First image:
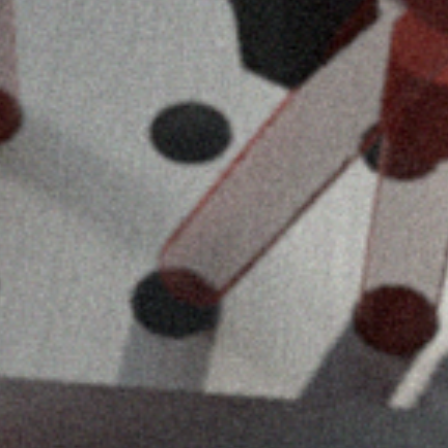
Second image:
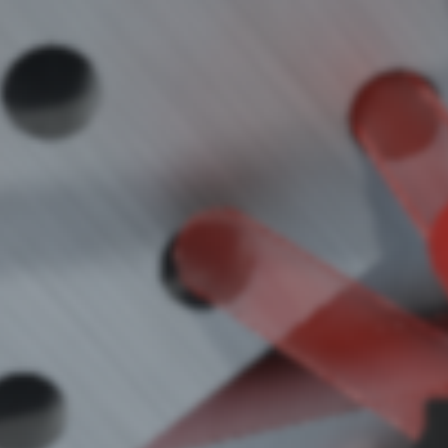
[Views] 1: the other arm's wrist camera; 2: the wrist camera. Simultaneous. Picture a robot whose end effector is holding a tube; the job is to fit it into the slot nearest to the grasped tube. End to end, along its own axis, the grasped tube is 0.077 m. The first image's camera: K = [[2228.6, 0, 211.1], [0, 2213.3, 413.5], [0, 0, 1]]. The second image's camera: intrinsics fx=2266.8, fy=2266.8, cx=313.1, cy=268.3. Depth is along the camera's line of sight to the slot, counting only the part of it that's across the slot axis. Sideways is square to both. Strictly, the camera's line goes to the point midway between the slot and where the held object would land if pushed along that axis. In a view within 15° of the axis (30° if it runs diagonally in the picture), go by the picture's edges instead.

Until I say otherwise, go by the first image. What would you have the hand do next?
Tilt the tube's tail end 16° left and 15° to the far side, pivoting on its tip. Shift the tube 1.9 mm left and 2.4 mm to the near side. Then slide it straight in.
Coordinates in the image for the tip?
(194, 270)
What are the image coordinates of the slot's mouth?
(174, 302)
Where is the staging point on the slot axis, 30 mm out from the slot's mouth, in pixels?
(181, 114)
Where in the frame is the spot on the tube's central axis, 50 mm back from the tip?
(376, 66)
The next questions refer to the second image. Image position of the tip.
(210, 246)
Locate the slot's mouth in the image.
(206, 266)
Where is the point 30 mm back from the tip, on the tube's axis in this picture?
(396, 364)
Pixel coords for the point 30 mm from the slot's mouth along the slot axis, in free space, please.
(263, 403)
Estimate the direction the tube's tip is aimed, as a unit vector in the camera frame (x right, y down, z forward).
[-0.55, -0.34, 0.76]
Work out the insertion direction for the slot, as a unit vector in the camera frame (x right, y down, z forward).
[-0.20, -0.38, 0.90]
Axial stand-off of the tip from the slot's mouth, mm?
2.6 mm
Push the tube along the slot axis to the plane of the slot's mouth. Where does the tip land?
(205, 236)
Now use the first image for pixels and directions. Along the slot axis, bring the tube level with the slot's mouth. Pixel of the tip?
(194, 285)
